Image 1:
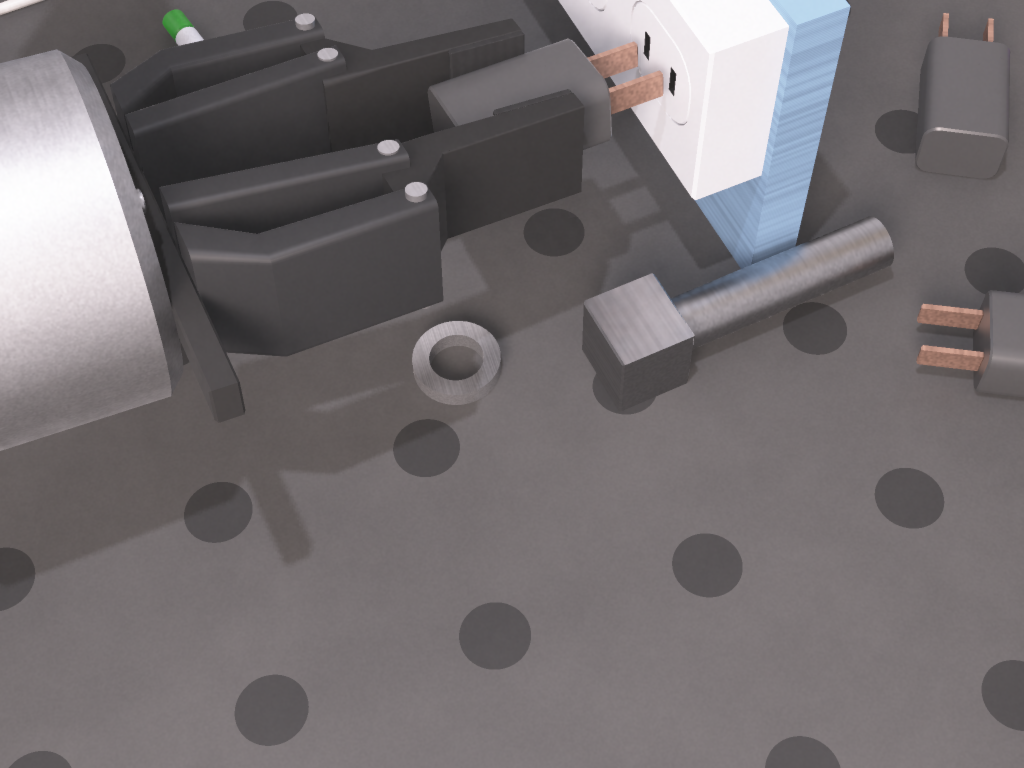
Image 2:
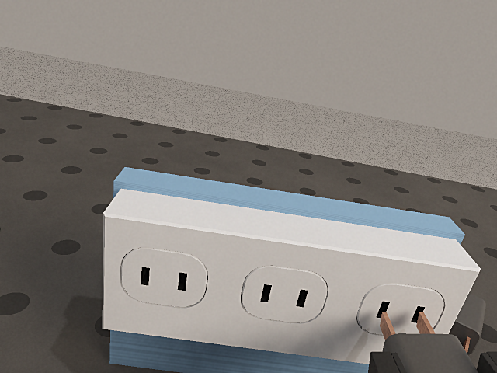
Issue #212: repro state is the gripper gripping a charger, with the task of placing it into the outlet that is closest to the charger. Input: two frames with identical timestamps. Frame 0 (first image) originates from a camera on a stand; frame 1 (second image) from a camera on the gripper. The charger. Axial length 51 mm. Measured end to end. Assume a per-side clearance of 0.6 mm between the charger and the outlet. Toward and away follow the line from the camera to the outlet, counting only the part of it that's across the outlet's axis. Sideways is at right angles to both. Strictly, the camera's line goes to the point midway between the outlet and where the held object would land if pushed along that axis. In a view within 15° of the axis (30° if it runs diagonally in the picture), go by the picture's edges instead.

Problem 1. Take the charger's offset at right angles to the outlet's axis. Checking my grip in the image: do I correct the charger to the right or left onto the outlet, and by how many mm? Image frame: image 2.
Right, 0.7 mm

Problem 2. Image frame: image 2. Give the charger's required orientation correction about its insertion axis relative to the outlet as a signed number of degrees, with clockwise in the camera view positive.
9°
